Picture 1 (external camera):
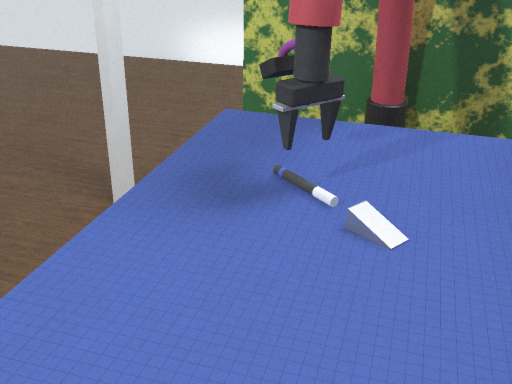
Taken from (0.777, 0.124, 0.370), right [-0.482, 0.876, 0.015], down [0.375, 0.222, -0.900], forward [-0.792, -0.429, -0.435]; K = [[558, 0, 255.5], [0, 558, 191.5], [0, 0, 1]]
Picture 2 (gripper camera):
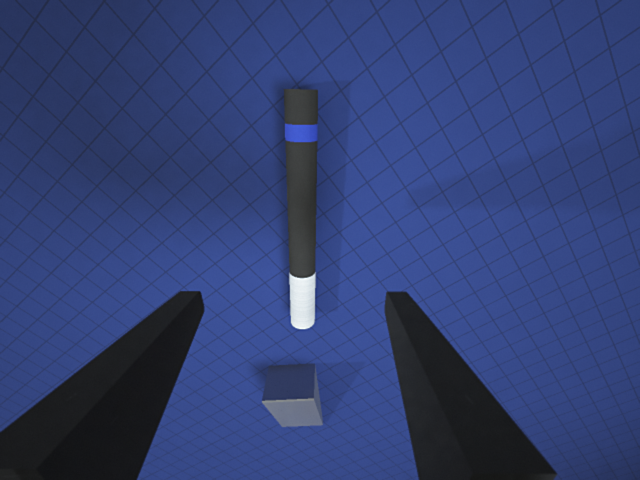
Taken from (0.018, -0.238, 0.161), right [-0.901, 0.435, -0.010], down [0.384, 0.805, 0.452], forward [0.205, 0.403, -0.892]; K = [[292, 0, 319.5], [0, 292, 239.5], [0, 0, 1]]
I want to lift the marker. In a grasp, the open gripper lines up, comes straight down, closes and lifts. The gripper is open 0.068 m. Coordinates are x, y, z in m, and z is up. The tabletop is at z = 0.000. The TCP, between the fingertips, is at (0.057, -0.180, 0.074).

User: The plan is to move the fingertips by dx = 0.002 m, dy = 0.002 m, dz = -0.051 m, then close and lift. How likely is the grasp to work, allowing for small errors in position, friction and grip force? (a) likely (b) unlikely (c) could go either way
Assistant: b

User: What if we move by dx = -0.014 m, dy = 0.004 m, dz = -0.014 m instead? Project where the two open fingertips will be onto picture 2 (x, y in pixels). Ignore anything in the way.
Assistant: (249, 273) and (415, 274)

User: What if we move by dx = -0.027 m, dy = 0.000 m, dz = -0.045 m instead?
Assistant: (280, 223) and (419, 223)

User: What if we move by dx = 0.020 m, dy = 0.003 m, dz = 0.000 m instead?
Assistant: (166, 322) and (339, 323)

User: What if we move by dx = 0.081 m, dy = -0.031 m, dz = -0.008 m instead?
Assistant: (4, 301) and (168, 301)
